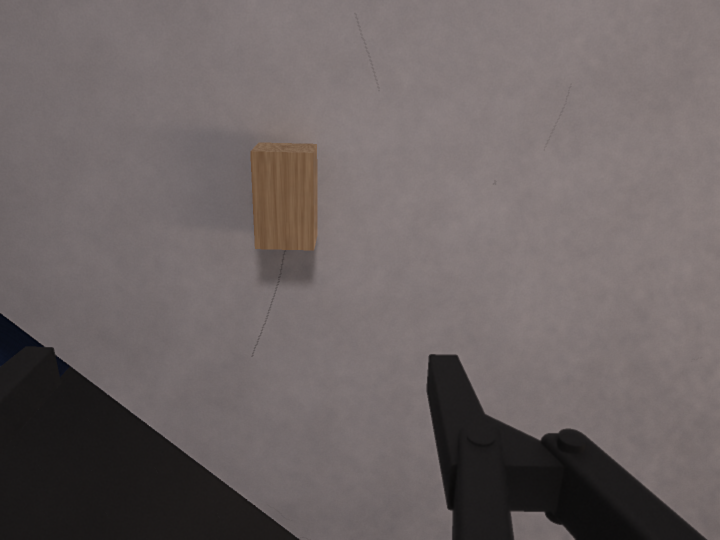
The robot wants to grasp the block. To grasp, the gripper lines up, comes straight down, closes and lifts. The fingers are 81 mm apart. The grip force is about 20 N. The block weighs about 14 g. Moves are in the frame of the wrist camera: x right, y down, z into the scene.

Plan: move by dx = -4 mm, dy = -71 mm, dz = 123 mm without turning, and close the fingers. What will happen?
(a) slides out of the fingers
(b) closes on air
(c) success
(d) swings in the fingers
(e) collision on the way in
c
